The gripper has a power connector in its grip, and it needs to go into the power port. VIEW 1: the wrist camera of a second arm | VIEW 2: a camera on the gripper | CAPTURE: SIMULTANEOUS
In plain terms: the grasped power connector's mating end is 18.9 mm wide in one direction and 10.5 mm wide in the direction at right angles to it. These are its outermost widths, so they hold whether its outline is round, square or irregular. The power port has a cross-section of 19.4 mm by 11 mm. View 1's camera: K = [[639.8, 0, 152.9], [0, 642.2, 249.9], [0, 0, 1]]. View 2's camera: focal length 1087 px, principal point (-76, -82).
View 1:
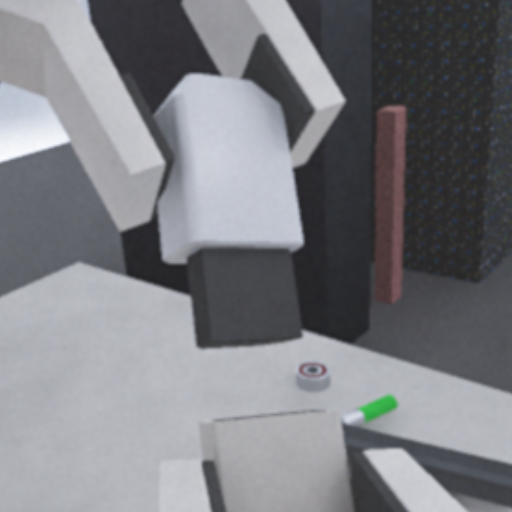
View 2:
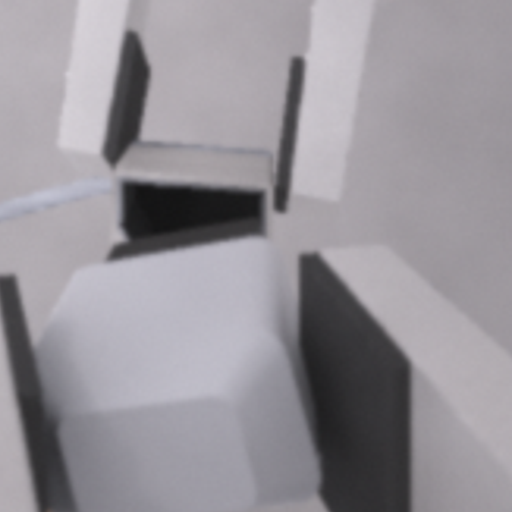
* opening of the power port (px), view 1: (265, 415)
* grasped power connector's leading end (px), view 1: (244, 344)
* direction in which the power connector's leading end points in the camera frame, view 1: [0.09, 0.97, -0.24]
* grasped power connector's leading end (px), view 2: (196, 270)
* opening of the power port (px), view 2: (190, 225)
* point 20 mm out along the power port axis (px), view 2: (178, 268)
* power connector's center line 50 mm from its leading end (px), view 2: (157, 452)
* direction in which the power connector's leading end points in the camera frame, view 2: [0.30, 0.00, 0.95]
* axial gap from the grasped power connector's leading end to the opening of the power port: 12.9 mm
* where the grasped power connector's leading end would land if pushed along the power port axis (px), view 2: (202, 242)
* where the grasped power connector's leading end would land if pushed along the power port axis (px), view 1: (253, 416)
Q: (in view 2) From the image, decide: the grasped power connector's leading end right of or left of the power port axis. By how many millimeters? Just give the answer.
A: right, 2.1 mm
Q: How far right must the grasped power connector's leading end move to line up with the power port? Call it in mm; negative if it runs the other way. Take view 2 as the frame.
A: -2.1
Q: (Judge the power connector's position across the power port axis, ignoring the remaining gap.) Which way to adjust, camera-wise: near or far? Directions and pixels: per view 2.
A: Near.
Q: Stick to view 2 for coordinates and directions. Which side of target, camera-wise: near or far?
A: Far.
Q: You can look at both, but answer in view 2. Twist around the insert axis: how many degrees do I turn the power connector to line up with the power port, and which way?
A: 16°, clockwise
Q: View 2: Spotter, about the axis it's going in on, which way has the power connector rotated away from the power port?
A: Counterclockwise
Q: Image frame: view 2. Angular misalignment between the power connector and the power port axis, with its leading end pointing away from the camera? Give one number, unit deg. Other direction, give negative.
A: 0
